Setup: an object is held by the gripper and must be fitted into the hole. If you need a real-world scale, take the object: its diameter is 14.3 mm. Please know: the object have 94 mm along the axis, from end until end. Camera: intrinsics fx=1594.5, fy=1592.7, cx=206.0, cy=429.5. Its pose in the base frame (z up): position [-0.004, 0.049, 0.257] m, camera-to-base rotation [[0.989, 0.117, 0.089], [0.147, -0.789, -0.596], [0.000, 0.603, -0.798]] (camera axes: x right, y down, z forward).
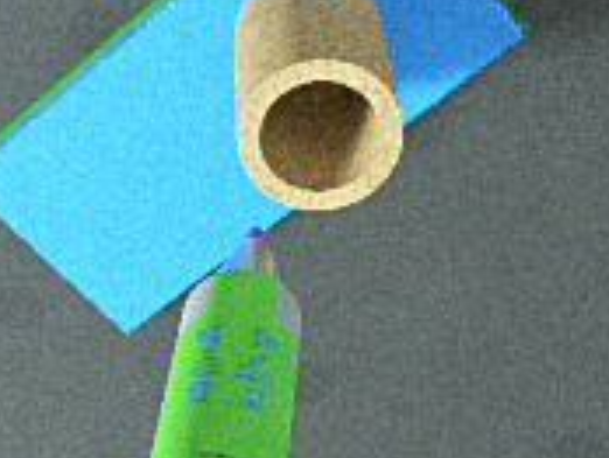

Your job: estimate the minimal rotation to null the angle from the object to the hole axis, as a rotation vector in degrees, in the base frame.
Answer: [1, 6, 0]
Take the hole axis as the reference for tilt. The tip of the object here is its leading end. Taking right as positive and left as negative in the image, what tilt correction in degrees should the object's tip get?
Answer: -6°
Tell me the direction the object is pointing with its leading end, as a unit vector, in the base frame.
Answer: [0.11, -0.02, -0.99]
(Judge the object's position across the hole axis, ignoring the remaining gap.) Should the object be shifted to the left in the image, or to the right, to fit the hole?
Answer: It should be shifted to the right.
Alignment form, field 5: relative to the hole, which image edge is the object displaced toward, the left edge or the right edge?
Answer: Left edge
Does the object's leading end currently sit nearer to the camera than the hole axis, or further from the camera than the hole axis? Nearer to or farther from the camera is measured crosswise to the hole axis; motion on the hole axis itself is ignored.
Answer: nearer
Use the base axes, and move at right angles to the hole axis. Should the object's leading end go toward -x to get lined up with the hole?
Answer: no
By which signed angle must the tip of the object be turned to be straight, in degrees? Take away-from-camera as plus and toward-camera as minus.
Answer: -3°
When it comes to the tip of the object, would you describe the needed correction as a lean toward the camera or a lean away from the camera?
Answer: Toward
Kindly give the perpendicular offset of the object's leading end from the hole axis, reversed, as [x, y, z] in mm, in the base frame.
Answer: [10.0, 1.2, 0.0]
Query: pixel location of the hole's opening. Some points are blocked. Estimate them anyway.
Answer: (320, 137)
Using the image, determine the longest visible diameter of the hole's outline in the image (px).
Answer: 123
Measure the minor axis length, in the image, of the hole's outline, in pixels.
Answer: 110
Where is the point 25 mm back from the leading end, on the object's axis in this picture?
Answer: (240, 327)
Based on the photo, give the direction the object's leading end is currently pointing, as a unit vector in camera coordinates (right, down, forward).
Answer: [0.10, -0.57, 0.81]
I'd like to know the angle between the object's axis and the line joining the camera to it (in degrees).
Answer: 28
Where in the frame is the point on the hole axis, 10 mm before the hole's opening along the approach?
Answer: (324, 169)
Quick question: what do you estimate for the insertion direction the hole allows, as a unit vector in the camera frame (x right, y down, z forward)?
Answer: [0.00, -0.60, 0.80]
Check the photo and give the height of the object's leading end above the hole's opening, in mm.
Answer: 27.8
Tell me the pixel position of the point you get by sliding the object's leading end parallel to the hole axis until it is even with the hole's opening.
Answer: (251, 135)
